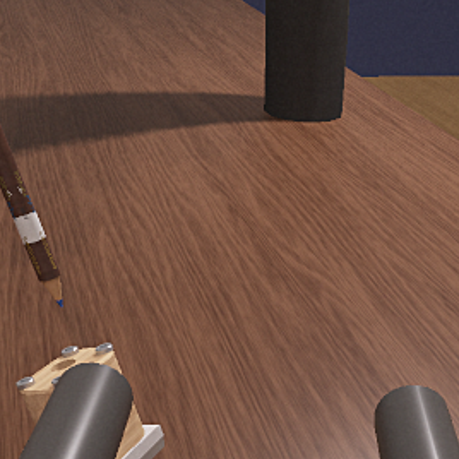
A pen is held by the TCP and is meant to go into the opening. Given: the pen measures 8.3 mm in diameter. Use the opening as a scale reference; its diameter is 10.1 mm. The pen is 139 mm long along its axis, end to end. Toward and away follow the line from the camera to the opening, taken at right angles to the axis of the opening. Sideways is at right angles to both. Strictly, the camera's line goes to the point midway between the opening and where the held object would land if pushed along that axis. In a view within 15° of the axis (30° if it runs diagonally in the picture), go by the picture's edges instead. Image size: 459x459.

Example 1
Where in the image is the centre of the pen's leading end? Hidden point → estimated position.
(61,306)
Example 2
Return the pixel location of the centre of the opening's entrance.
(63,365)
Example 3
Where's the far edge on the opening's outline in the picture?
(61,361)
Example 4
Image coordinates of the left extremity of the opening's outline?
(50,370)
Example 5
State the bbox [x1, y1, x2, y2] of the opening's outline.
[50, 359, 75, 371]
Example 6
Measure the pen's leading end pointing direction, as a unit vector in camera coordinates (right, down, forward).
[0.26, 0.88, 0.40]
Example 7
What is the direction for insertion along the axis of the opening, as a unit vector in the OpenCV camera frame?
[0.26, 0.88, 0.40]
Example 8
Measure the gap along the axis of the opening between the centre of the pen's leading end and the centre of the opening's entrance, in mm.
20.4 mm
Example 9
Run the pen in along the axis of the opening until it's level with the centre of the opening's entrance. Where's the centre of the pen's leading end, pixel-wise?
(81,355)
